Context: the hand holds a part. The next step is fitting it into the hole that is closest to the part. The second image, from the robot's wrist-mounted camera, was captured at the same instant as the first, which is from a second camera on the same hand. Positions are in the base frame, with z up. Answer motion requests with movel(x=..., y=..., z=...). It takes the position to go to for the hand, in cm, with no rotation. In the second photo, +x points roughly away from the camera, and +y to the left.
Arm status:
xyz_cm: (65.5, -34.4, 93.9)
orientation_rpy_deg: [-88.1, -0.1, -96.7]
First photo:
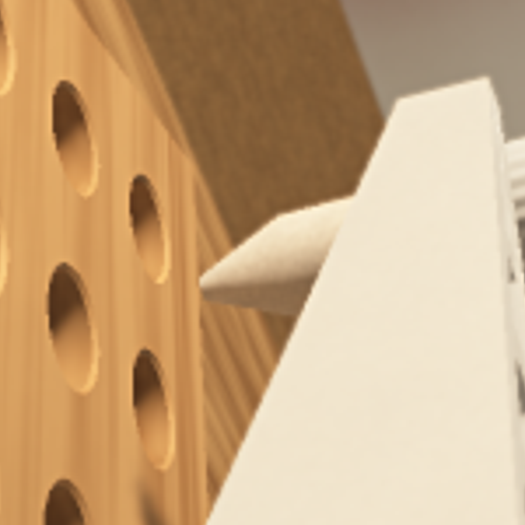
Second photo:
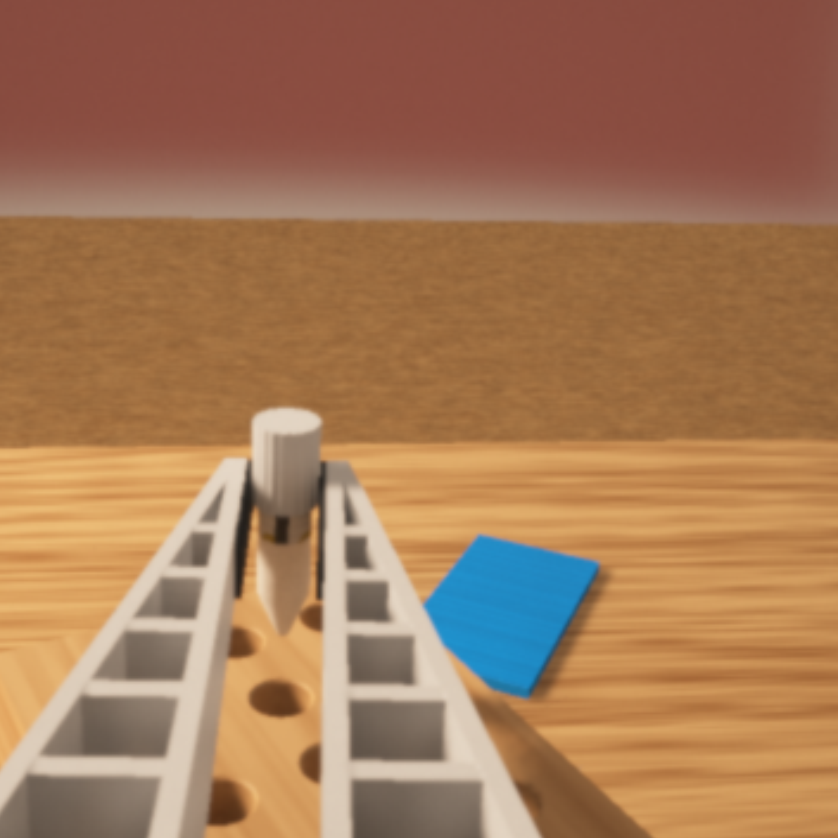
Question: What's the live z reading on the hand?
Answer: 93.9 cm
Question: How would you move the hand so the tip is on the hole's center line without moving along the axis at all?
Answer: movel(x=65.4, y=-34.4, z=93.9)
